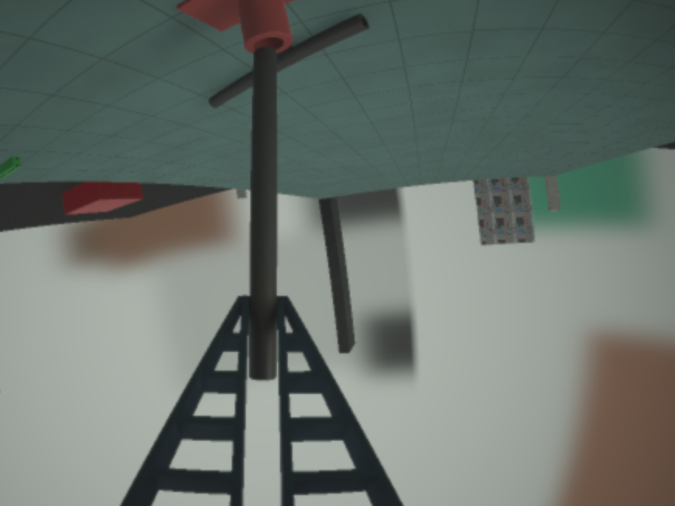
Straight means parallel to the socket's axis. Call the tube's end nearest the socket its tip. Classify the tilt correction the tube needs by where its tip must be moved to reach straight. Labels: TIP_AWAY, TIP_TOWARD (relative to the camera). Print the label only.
TIP_TOWARD

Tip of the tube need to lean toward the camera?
Yes

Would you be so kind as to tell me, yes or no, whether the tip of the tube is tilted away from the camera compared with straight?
Yes

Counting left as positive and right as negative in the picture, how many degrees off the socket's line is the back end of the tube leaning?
8°

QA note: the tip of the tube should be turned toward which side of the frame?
Left

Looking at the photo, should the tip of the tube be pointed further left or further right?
It should be pointed further left.

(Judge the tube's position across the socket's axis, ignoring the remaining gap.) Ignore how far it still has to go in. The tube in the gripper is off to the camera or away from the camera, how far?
Away from the camera, 5.3 mm.

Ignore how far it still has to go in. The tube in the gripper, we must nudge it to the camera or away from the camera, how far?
To the camera, 5.3 mm.

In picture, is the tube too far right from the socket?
No

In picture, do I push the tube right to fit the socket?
Yes

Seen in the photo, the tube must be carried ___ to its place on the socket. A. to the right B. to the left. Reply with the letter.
A
